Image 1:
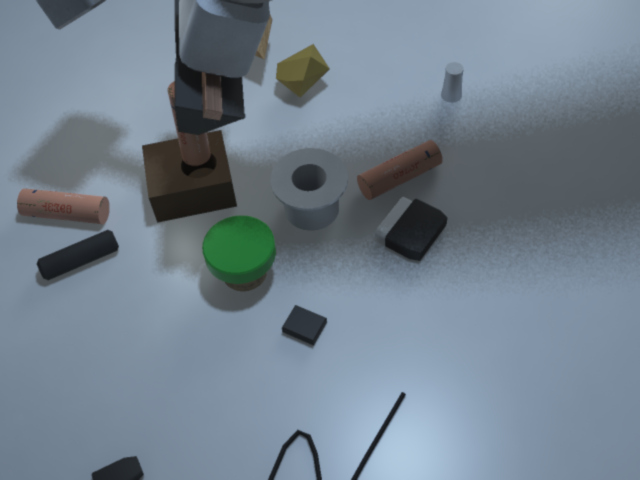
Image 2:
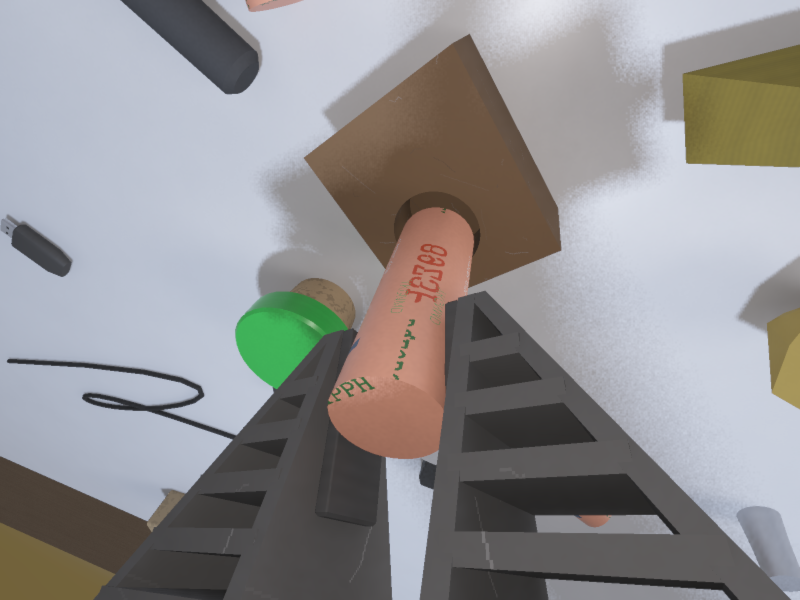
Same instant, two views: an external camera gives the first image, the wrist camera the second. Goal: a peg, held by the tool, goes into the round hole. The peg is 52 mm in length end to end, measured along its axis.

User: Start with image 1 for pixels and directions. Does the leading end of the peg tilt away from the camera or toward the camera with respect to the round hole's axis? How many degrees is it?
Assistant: toward, 3.0 deg

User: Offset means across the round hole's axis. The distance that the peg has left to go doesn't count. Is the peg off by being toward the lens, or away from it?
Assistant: Away from the lens, 1.9 mm.

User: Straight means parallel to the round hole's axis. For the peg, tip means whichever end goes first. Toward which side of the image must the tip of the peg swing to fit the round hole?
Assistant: Right

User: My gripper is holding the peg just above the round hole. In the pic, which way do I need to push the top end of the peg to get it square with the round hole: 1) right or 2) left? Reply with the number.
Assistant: 2

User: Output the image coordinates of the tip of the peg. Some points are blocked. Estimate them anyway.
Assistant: [196, 155]

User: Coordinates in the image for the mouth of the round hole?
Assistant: [198, 164]

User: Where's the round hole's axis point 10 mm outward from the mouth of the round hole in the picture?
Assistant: [195, 153]

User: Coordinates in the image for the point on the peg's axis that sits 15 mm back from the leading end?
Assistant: [192, 137]

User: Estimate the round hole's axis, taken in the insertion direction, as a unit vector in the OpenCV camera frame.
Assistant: [0.05, 0.57, 0.82]

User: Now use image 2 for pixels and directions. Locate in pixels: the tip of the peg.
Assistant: [437, 241]

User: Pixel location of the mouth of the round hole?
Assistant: [435, 233]

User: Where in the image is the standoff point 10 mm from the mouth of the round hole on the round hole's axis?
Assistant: [427, 253]

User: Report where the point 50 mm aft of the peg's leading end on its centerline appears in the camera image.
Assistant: [390, 409]

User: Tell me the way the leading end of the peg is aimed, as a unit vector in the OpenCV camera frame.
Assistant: [0.20, -0.58, 0.79]

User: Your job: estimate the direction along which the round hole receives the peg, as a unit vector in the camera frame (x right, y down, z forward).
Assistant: [0.26, -0.57, 0.78]

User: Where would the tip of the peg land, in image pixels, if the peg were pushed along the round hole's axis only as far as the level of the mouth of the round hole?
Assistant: [442, 230]

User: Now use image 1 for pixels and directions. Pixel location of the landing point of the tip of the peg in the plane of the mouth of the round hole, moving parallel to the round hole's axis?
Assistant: [198, 161]
